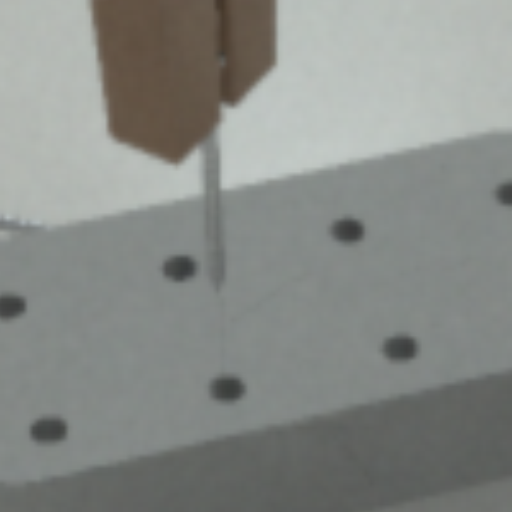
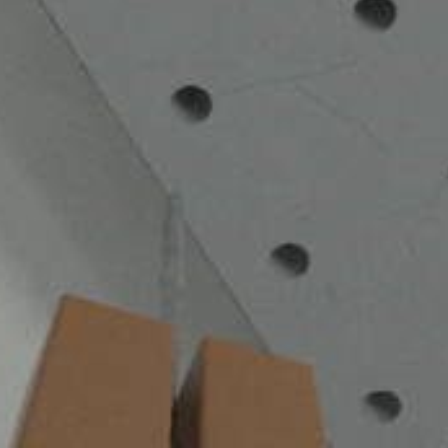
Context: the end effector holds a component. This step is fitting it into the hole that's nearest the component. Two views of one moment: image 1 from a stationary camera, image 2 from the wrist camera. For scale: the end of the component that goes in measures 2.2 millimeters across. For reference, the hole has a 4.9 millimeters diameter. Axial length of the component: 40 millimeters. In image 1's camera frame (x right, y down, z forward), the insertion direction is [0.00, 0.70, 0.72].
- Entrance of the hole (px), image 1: (226, 388)
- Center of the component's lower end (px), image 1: (218, 293)
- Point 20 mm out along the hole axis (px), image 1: (219, 279)
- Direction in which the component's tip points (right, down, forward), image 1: [0.00, 0.70, 0.71]
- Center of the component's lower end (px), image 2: (175, 190)
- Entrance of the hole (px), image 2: (190, 104)
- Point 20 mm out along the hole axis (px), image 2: (185, 200)
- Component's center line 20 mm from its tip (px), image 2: (168, 311)
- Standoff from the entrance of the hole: 18.4 mm
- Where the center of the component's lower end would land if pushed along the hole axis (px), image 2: (182, 104)
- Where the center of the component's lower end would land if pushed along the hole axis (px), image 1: (224, 394)
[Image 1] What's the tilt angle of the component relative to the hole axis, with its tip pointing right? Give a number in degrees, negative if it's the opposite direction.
0
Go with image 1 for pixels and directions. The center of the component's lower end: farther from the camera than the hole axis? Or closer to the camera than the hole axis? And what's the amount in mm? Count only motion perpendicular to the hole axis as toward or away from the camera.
Closer, 0.9 mm
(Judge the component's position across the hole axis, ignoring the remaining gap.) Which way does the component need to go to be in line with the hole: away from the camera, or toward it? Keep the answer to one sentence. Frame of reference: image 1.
It needs to go away from the camera.
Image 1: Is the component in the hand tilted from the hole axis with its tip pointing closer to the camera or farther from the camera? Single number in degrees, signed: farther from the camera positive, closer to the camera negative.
0
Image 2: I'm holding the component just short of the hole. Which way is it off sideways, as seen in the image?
Left.
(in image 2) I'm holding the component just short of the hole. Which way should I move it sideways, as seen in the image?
Right.
